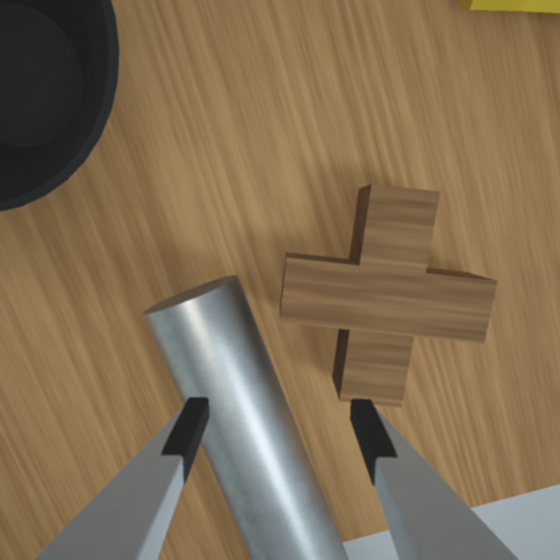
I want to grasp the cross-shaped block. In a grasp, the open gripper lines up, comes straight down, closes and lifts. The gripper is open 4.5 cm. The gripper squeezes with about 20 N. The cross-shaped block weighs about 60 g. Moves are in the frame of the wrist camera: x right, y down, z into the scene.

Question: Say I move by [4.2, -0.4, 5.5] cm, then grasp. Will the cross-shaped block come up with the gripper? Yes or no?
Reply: Yes

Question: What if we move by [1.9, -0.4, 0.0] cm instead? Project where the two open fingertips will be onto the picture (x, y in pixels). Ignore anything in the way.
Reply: [270, 393] and [410, 395]

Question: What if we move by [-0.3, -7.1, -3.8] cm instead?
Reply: [163, 142] and [371, 144]
